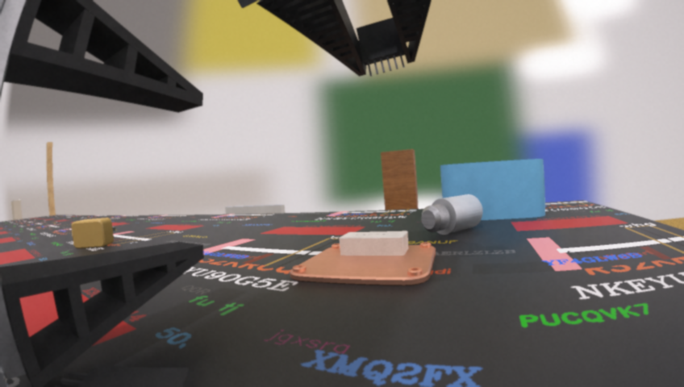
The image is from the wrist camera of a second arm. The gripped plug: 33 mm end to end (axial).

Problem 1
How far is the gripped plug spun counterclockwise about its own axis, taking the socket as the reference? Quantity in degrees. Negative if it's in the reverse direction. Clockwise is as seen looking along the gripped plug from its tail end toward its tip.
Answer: +1
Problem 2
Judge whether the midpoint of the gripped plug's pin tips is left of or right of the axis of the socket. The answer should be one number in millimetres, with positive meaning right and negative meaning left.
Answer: +13.7
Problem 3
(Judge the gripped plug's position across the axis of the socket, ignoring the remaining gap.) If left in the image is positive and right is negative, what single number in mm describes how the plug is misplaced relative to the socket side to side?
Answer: -13.7 mm
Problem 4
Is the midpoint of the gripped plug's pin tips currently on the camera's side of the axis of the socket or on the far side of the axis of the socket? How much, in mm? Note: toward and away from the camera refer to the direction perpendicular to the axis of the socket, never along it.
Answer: Hard to tell from this view: somewhere between 7.0 mm to the camera's side and 5.0 mm to the far side. A closer look or another angle would help.
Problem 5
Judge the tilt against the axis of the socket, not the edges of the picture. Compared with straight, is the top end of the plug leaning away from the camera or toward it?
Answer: Away
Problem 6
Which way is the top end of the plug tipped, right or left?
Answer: It's tipped left.
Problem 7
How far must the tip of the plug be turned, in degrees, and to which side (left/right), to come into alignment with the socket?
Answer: 5 degrees, left
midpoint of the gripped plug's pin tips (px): (387, 71)
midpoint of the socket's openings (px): (373, 234)
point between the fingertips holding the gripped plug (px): (385, 62)
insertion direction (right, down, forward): [0.08, 1.00, 0.04]
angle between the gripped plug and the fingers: 58°
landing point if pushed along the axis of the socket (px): (400, 234)
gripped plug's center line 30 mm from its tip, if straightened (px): (380, 21)
